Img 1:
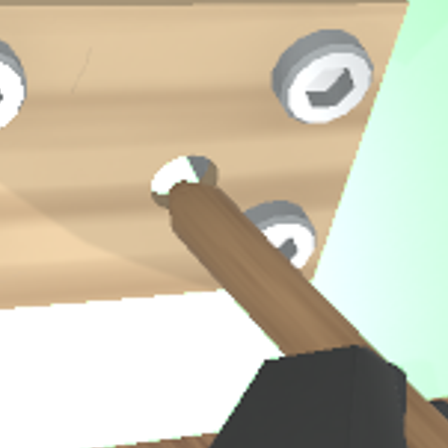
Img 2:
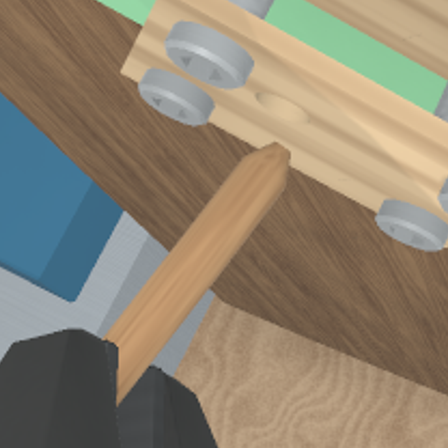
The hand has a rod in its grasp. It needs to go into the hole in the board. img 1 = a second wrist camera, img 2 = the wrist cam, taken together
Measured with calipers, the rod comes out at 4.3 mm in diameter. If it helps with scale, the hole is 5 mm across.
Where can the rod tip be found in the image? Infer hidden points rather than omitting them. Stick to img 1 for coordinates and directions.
(179, 190)
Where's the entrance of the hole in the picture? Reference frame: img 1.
(184, 182)
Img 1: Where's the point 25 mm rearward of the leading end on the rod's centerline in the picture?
(401, 425)
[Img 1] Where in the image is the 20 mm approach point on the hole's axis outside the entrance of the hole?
(297, 393)
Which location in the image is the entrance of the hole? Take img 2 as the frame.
(282, 108)
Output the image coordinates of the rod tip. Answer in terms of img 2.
(282, 148)
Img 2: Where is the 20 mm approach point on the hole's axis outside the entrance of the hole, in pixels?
(170, 328)
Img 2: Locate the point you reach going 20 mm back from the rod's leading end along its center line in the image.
(133, 342)
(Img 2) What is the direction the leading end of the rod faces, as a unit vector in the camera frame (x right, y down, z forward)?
[0.60, -0.76, 0.24]
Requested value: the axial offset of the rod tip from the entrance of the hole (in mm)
2 mm
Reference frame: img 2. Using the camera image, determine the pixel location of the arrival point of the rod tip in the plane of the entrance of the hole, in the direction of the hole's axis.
(295, 121)
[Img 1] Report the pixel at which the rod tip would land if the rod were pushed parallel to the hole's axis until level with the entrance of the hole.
(167, 166)
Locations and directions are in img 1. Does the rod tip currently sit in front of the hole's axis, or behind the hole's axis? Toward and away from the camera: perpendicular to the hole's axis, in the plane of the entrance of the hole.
in front
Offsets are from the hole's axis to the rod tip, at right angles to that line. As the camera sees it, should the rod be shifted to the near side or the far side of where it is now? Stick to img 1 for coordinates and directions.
the far side
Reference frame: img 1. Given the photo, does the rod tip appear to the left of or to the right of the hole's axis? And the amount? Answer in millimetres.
left, 1 mm
